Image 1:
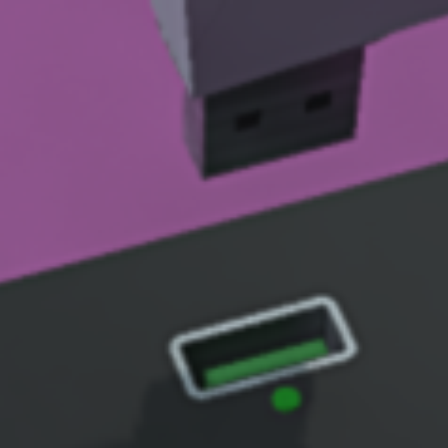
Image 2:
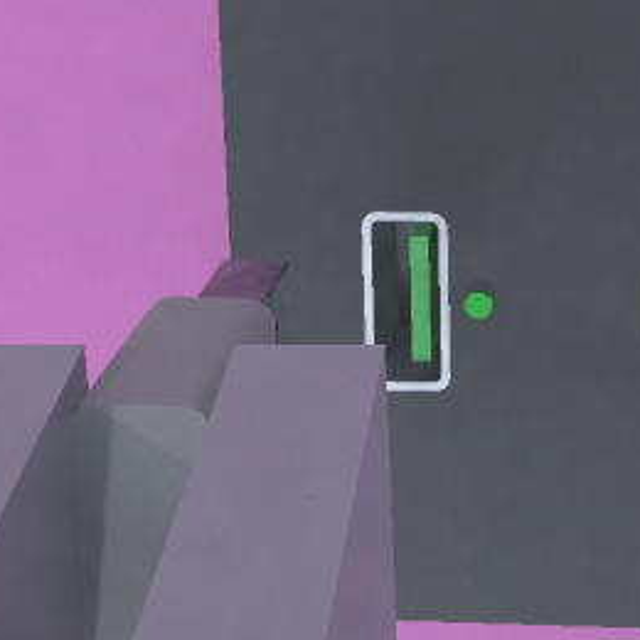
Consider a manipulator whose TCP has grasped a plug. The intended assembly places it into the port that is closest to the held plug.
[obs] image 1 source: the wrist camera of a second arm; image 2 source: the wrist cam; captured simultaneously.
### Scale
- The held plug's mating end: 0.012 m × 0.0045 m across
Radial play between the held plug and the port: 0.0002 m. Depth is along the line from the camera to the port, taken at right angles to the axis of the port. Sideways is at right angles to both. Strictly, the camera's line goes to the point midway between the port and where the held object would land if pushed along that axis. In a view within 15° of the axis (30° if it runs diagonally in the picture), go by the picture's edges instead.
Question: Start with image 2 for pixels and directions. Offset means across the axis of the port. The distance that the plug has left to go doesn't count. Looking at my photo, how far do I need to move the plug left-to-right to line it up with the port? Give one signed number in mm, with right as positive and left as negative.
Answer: +7.7 mm
